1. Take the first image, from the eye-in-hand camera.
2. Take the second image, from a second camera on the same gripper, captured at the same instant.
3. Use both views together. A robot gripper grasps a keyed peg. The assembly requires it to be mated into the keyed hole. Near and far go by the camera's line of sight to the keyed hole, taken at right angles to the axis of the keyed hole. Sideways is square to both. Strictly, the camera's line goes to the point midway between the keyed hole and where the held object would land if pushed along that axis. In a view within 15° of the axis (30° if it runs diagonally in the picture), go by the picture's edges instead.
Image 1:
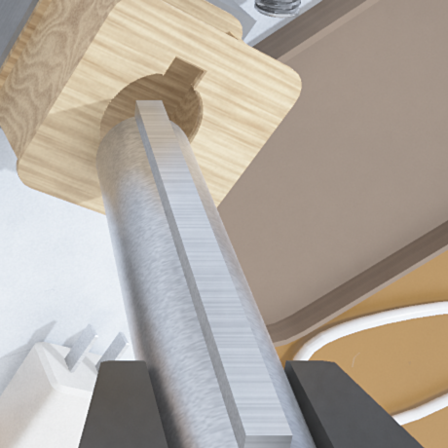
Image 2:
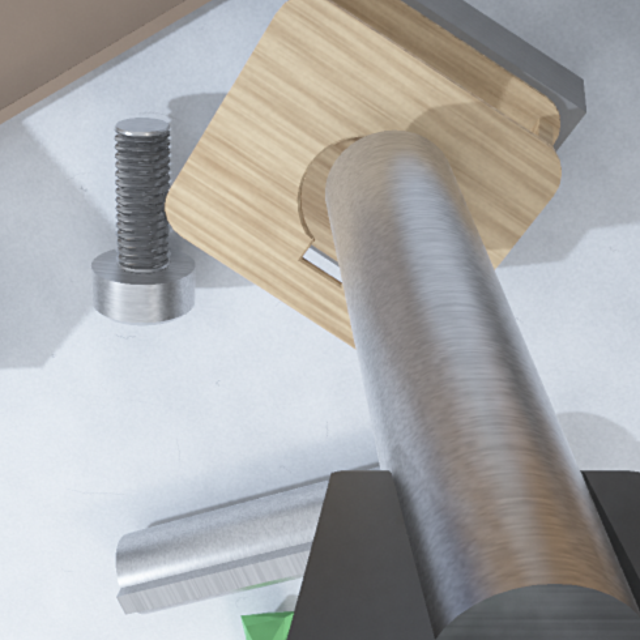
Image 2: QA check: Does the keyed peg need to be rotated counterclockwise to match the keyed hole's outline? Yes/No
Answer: No
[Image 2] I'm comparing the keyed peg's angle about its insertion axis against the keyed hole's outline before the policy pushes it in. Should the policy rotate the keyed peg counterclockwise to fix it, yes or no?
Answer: No.
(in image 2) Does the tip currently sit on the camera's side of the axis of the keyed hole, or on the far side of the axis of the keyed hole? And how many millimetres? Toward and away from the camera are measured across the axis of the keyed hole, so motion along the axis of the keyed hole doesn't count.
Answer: 5.7 mm to the camera's side
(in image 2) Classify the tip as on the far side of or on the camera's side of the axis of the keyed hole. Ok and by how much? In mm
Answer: 5.7 mm to the camera's side
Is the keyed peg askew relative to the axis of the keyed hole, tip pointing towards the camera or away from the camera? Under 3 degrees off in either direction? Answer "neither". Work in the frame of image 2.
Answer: neither
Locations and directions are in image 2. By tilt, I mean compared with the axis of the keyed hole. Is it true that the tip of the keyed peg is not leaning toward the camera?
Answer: No
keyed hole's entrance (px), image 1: x=151, y=123
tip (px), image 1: x=143, y=159
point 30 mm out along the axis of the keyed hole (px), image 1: x=209, y=199
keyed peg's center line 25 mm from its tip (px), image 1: x=160, y=215
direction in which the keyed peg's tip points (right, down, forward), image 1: [0.00, -0.53, 0.85]
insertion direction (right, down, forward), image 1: [-0.25, -0.60, 0.76]
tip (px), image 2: x=389, y=190
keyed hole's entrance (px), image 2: x=368, y=205
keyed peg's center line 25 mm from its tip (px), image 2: x=412, y=265
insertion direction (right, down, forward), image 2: [0.25, -0.42, 0.87]
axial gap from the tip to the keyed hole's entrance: 6.1 mm
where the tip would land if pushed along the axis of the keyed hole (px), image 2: x=393, y=178
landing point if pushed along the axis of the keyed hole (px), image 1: x=133, y=145
